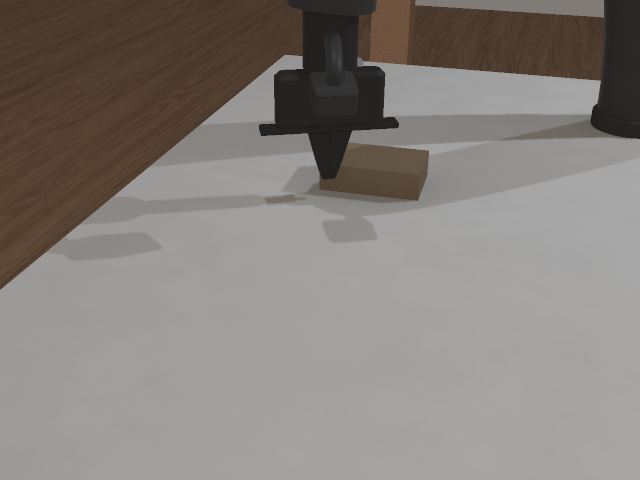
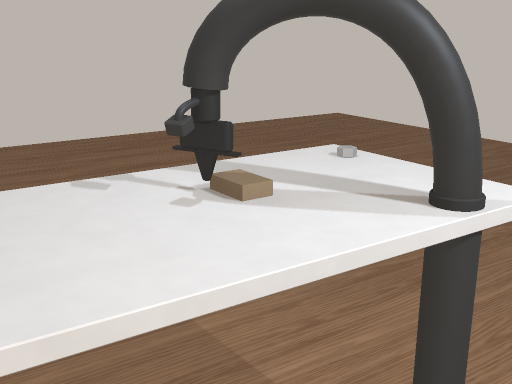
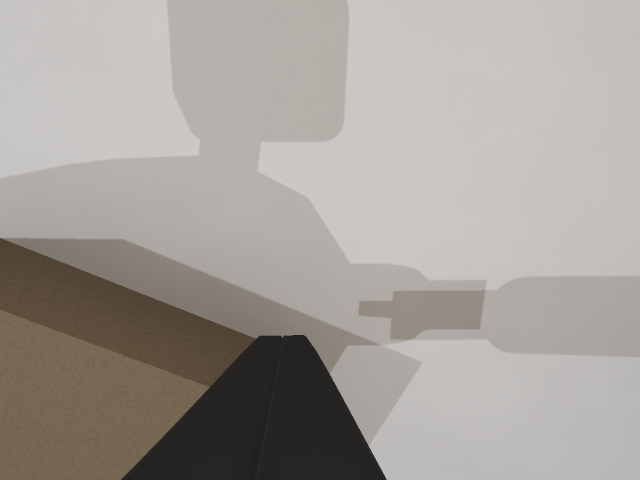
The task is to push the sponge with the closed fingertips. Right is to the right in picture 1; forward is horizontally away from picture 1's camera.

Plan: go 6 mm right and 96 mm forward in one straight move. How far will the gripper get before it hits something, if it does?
About 10 mm
